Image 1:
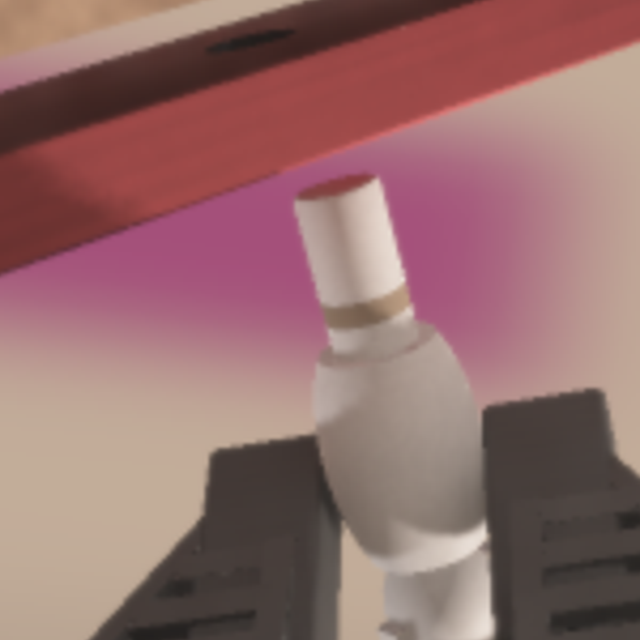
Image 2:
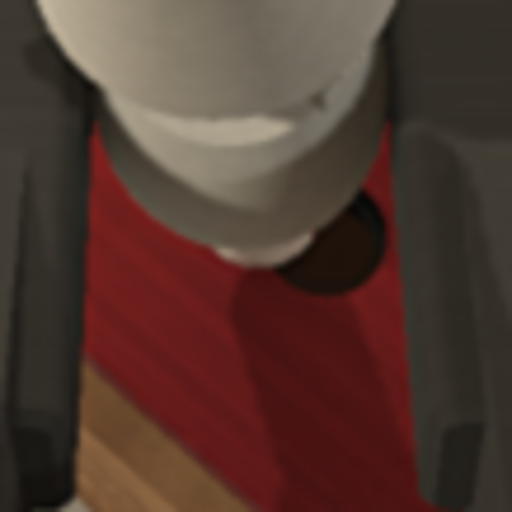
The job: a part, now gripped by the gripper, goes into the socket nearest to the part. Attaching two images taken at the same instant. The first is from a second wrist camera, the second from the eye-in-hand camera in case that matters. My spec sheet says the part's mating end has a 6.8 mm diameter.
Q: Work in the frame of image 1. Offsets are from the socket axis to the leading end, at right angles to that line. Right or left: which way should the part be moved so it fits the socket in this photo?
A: left
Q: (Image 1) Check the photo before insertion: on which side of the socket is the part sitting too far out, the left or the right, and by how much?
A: The right, 3.8 mm
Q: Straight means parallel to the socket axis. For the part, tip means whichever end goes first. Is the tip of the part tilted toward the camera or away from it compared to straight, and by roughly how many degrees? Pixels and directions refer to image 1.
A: Away from the camera, 2°
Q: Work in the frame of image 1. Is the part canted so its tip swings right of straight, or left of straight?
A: Left
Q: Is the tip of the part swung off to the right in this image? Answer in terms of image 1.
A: No.
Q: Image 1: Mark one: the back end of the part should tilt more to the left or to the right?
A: left
